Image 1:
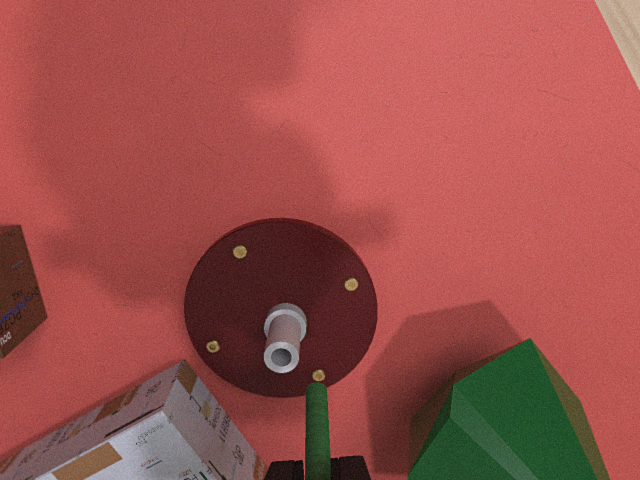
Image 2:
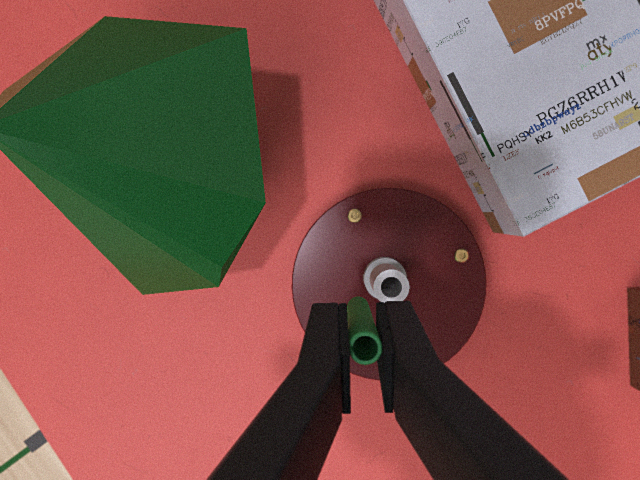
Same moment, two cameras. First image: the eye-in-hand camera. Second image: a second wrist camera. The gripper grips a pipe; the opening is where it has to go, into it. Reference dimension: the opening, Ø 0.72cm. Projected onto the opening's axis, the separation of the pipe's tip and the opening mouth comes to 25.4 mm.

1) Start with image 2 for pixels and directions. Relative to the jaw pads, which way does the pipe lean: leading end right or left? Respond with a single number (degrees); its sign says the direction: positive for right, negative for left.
1
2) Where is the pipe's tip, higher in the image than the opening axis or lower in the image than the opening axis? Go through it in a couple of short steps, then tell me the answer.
Leading end at (358, 307), opening at (391, 287)
Gap along the axis ≈ 25.4 mm
Pushed straight in, it lands at (354, 294)
Its miss has a component of 7.1 px toward the bottom of the picture
Scale that way ≈ 2.91 px/mm
Offset = 7.1 / 2.91 = 2.4 mm
Answer: lower
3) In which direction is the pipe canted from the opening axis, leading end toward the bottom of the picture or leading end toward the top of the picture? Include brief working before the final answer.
Leading end at (358, 307)
50 mm back along its center line: (364, 342)
If it were straight, that would be at (368, 351)
The difference has a component of 8.3 px toward the top of the picture
At about 4.87 px/mm, that's 8.3 / 4.87 = 1.7 mm
Its rear end leans asin(1.7 / 50) = 2° that way, so its leading end points toward the bottom of the picture
Answer: down
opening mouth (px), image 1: (281, 357)
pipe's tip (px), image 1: (316, 391)
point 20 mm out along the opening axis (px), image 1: (277, 390)
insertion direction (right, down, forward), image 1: [0.00, -0.30, 0.95]
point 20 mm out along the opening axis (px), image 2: (398, 296)
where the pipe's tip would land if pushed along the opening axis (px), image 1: (316, 349)
